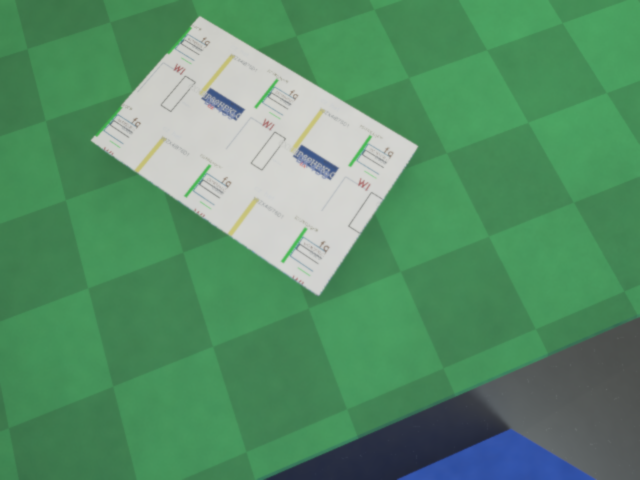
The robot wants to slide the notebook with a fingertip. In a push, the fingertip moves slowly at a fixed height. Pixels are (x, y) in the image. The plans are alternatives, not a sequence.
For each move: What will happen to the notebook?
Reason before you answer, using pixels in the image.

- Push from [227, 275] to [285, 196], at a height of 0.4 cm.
Center of mass: [255, 148]
Looking along the push, its line passes 2.8 cm right of the center of mass.
Pushing on the right turns it counterclockwise.
Answer: It slides, and turns counterclockwise by about 20° (seen from above).

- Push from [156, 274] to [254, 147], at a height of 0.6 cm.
Center of mass: [255, 148]
Looking along the push, its line passes 0.1 cm left of the center of mass.
That leaves almost no lever to turn it.
Answer: It slides along with almost no turn.

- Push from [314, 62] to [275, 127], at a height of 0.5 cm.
Center of mass: [255, 148]
Looking along the push, its line passes 0.3 cm left of the center of mass.
That leaves almost no lever to turn it.
Answer: It slides along with almost no turn.

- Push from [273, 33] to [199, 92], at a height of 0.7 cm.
Center of mass: [255, 148]
Looking along the push, its line passes 4.7 cm right of the center of mass.
Pushing on the right turns it counterclockwise.
Answer: It slides, and turns counterclockwise by about 25° (seen from above).

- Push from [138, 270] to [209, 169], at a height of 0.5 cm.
Center of mass: [255, 148]
Looking along the push, its line passes 1.6 cm left of the center of mass.
Pushing on the left turns it clockwise.
Answer: It slides, and turns clockwise by about 10° (seen from above).
